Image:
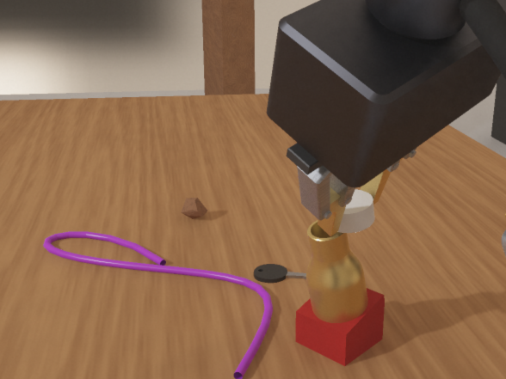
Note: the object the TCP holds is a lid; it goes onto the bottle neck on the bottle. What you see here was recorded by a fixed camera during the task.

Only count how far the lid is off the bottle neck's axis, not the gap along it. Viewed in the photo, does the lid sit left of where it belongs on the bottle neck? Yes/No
No
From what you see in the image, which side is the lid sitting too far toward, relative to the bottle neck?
The right
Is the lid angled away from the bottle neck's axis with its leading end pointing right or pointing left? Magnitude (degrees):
Left, 2°
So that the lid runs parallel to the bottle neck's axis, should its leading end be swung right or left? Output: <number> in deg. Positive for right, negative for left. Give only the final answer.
+2
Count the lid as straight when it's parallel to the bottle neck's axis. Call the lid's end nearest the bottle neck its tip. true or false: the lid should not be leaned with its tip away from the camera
false
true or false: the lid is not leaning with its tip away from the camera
true
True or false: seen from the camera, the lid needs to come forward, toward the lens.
False
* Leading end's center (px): (350, 220)
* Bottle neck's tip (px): (326, 228)
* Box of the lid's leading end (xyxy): [327, 207, 374, 233]
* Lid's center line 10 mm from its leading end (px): (349, 205)
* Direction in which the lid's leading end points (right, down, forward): [0.12, 0.88, 0.45]
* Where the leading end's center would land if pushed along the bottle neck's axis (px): (351, 226)
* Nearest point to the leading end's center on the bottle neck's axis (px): (325, 222)
